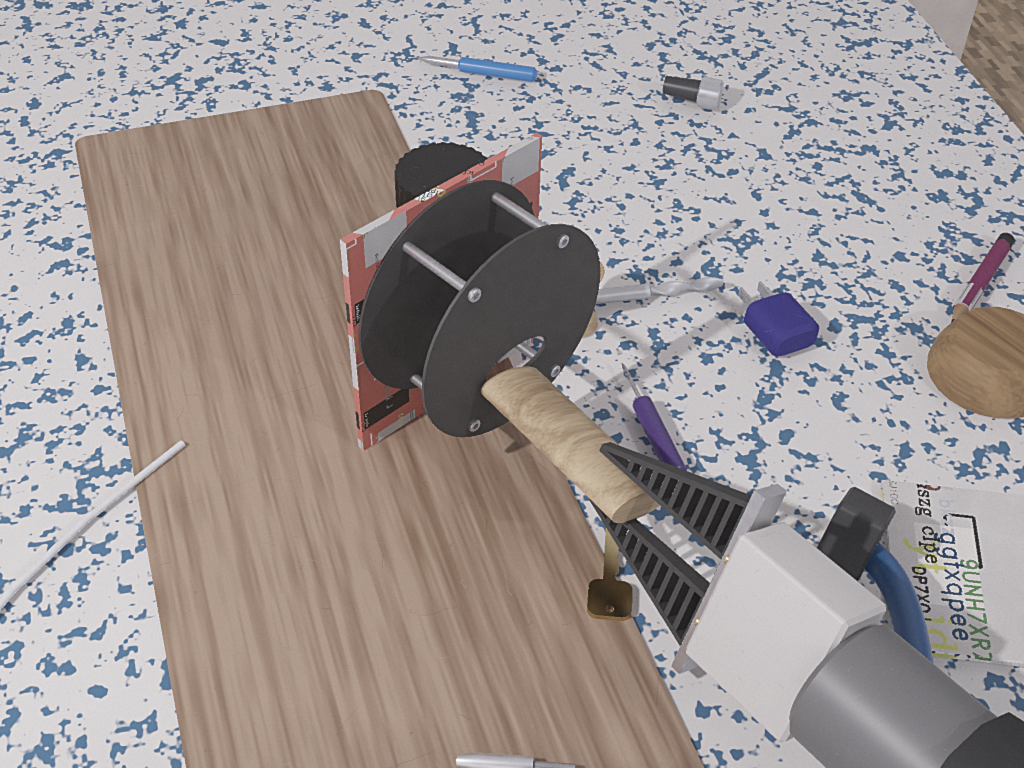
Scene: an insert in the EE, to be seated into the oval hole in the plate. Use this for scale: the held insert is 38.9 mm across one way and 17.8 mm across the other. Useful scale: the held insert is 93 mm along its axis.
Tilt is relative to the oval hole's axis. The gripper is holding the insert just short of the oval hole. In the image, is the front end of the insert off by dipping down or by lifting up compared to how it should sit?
up
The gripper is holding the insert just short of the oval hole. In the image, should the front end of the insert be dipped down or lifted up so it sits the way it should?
down
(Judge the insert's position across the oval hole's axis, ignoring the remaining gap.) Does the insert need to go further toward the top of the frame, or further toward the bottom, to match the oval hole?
Further toward the top
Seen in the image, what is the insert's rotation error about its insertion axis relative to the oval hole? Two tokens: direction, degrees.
clockwise 22
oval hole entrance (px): (516, 360)
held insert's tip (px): (510, 382)
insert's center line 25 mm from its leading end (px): (543, 413)
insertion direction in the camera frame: [-0.69, -0.52, 0.50]
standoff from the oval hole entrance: 0.4 cm
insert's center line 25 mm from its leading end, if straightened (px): (547, 409)
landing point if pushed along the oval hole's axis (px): (504, 377)
